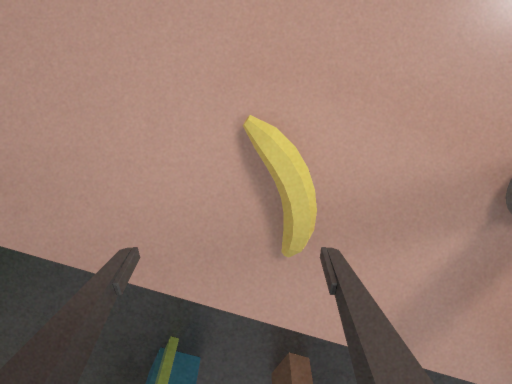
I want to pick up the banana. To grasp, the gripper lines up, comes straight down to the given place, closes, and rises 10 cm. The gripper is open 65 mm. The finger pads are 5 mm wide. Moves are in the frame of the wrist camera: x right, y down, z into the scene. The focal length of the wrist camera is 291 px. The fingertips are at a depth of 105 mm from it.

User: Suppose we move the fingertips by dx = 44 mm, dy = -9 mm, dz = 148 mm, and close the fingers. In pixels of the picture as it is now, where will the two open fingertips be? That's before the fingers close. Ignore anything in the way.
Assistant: [258, 206] and [333, 206]

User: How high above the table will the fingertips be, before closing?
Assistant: 9 mm

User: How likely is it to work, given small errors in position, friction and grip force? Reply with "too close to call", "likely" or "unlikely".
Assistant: likely
